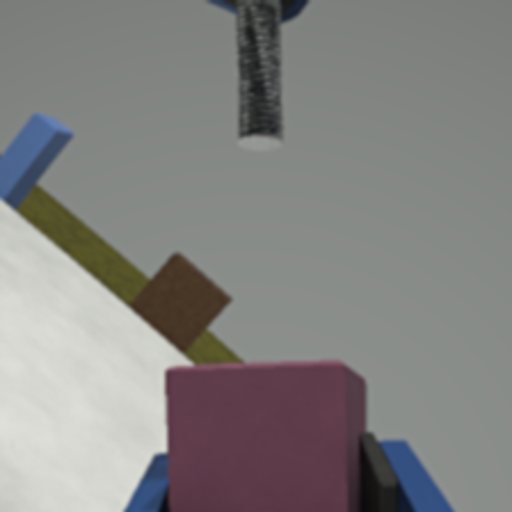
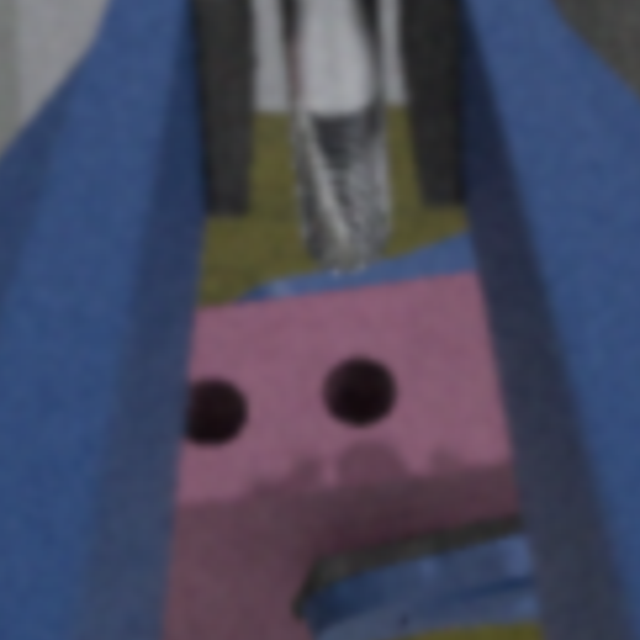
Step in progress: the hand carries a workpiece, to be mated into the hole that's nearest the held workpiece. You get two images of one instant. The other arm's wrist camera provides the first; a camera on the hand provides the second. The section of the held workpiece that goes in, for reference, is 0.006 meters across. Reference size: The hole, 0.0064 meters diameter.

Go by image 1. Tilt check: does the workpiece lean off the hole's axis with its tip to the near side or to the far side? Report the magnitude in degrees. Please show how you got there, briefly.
Tip at (261, 144)
20 mm back along its center line: (258, 11)
If it were straight, that would be at (256, 10)
The difference has a component of 0.9 px to the far side
At about 3.31 px/mm, that's 0.9 / 3.31 = 0.3 mm
Its back end leans asin(0.3 / 20) = 1° that way, so its tip points to the near side
=> Near side, 1 degree
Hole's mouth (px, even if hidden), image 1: (274, 370)
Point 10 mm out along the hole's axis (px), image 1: (271, 290)
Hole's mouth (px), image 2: (359, 392)
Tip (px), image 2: (345, 236)
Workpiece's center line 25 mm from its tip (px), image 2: (331, 28)
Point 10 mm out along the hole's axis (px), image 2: (358, 342)
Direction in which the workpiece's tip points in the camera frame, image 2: [0.08, 0.54, 0.84]
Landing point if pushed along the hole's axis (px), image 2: (351, 402)
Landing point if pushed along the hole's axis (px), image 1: (268, 370)
